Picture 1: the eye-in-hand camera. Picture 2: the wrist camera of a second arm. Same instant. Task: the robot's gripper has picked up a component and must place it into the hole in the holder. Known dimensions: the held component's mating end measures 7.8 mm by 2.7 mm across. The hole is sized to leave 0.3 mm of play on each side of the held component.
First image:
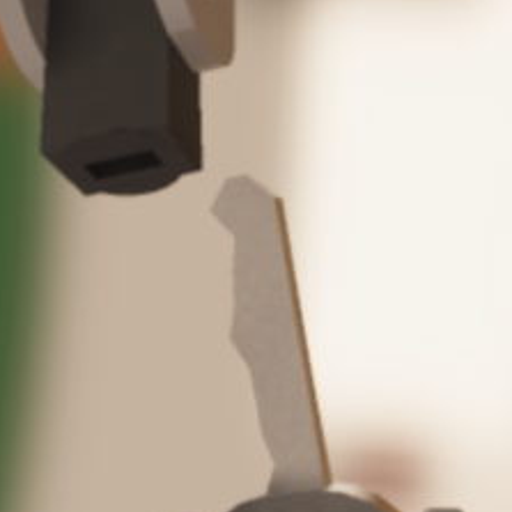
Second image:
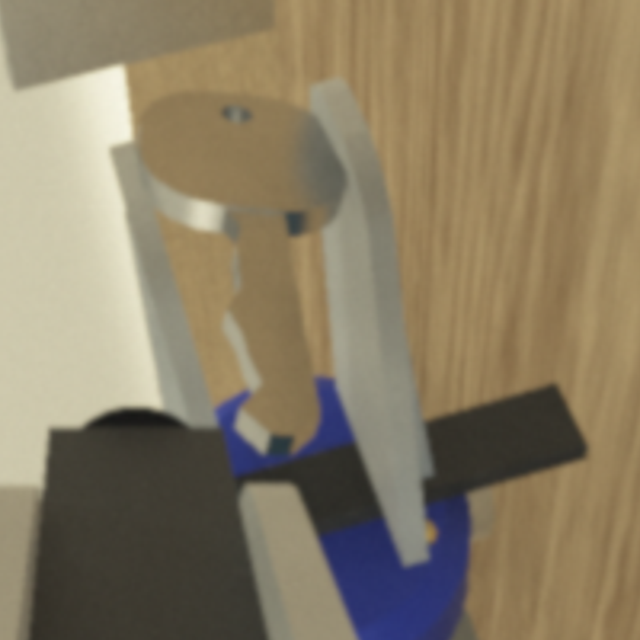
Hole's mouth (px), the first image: (123, 164)
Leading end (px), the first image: (240, 177)
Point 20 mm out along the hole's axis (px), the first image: (122, 330)
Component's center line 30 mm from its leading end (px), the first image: (288, 452)
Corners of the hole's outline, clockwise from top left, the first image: (82, 165), (151, 149), (164, 164), (96, 179)
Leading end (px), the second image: (279, 445)
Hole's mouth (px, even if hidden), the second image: (135, 478)
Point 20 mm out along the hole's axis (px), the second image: (130, 389)
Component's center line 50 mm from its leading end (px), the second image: (236, 143)
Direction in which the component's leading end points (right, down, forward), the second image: [-0.01, 0.58, -0.82]
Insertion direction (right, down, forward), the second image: [0.00, 0.24, -0.97]
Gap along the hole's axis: 4.1 mm
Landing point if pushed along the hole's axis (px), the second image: (286, 465)
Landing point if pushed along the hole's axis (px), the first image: (238, 145)
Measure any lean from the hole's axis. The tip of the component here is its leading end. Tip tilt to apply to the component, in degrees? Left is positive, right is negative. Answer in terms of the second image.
-4°
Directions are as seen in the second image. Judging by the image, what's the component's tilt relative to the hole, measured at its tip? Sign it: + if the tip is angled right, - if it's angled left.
-4°
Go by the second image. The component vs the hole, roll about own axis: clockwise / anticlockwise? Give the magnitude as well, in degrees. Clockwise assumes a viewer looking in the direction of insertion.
Anticlockwise, 6 degrees
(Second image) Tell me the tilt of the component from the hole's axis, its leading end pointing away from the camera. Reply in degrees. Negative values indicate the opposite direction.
21
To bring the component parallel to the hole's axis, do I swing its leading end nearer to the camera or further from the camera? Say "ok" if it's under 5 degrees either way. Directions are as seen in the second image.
Nearer
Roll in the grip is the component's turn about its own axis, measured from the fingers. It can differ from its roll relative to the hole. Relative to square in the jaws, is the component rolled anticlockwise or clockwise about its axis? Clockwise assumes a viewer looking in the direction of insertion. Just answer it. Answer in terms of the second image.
Anticlockwise
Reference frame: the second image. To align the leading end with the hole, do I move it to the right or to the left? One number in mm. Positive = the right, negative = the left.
-13.3
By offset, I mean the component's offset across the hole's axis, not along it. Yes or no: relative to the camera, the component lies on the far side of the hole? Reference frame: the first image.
No
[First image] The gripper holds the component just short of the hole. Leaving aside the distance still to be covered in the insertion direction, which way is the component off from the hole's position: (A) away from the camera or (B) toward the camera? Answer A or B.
B
